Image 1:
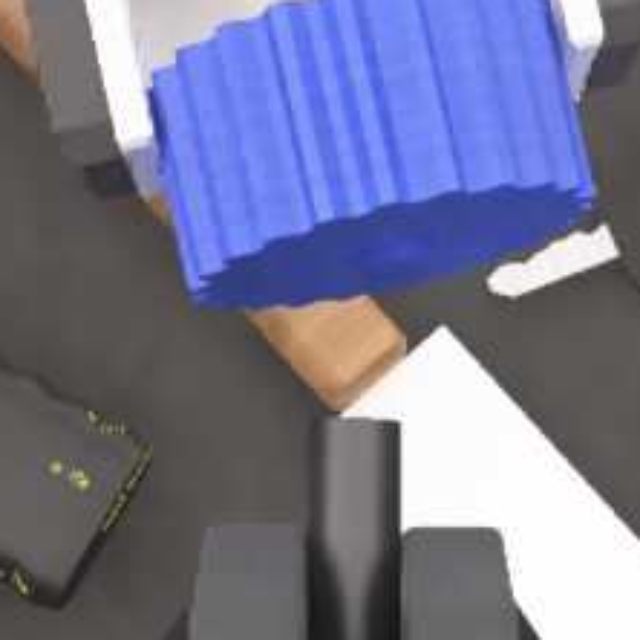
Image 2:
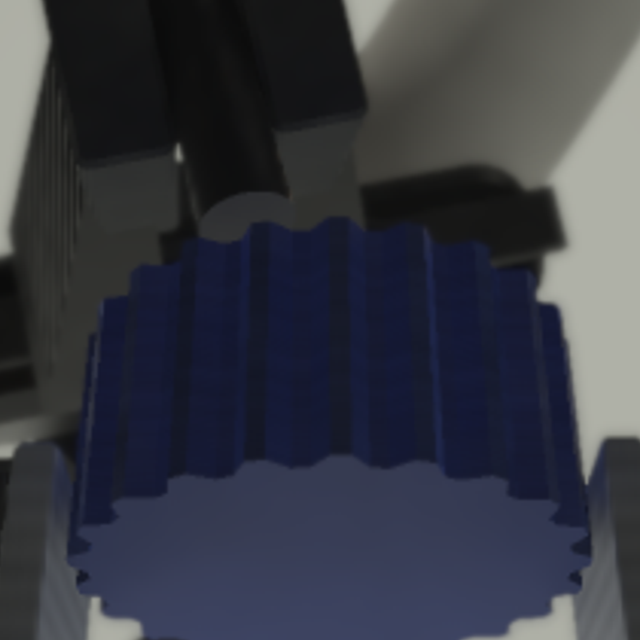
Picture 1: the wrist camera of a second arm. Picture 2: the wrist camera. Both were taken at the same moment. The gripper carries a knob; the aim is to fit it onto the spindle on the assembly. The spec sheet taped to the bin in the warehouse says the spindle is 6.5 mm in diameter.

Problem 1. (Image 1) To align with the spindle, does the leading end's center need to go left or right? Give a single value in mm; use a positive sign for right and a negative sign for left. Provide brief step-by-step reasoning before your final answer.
Leading end at x=393, y=251, spindle at x=355, y=422
Gap along the axis ≈ 11.9 mm
Pushed straight on, it lands at x=392, y=425
Its miss has a component of 37.1 px right
Scale that way ≈ 14.59 px/mm
Offset = 37.1 / 14.59 = 2.5 mm
=> -2.5
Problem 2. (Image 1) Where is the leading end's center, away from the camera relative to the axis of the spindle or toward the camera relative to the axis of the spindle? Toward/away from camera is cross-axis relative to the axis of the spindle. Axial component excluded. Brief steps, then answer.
Image 1: leading end at x=393, y=251, spindle at x=355, y=422
Image 2: leading end at x=329, y=359, spindle at x=247, y=223
Let g be the gap along the axis, d the offset away from image 1's camera, and s the offset to the right in image 1
s ≈ 2.5 mm
In image 1 it looks 11.7 mm out along the axis: 0.99 g - 0.12 d = 11.7
In image 2 it looks 9.1 mm out along the axis: 0.81 g - 0.58 d + 0.06 s = 9.1
Solving: g = 12.0 mm, d = 1.3 mm
=> Away
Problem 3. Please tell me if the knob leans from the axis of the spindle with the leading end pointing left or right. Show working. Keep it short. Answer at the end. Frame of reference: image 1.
Leading end at x=393, y=251
10 mm back along its center line: x=360, y=109
If it were straight, that would be at x=393, y=105
The difference has a component of 33.6 px left
At about 14.51 px/mm, that's 33.6 / 14.51 = 2.3 mm
Its back end leans asin(2.3 / 10) = 13° that way, so its leading end points right
=> Right
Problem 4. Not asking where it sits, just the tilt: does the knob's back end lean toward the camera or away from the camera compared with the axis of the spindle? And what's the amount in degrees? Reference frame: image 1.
1° away
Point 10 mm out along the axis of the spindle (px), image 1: x=355, y=275
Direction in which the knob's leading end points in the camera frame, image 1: [0.23, 0.97, -0.01]
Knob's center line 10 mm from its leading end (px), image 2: x=330, y=511
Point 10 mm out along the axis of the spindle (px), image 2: x=281, y=351
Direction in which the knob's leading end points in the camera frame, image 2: [-0.02, -0.84, 0.55]
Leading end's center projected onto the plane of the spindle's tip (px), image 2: x=285, y=204
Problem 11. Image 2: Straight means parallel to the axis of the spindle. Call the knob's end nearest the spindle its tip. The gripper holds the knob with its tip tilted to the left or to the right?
The tip is tilted to the right.
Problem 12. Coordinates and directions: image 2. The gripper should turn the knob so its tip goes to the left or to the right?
So the tip goes to the left.
